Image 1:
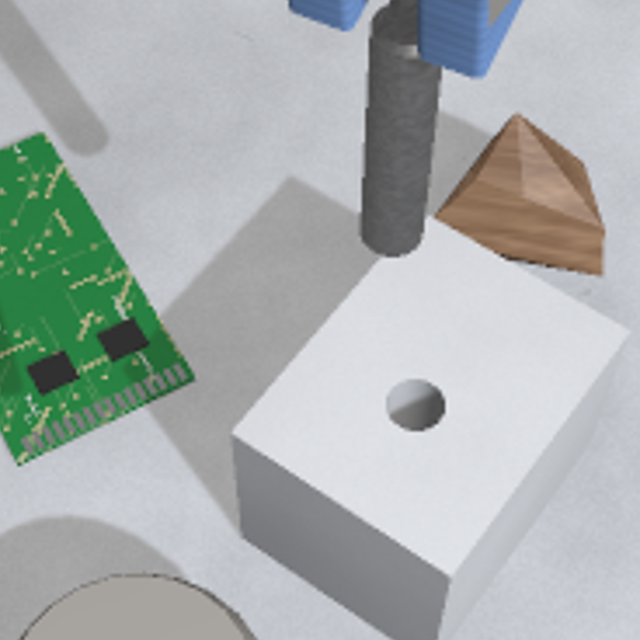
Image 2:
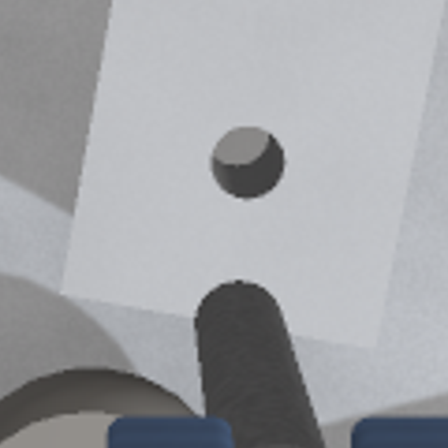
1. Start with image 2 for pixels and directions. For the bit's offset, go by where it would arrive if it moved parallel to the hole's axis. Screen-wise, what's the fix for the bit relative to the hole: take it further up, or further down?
Take it further up on the screen.
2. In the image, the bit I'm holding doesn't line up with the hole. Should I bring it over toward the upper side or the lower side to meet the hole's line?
upper
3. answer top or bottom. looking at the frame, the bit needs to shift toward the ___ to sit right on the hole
top
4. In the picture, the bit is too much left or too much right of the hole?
Too much left
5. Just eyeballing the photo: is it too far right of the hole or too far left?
It's too far left.
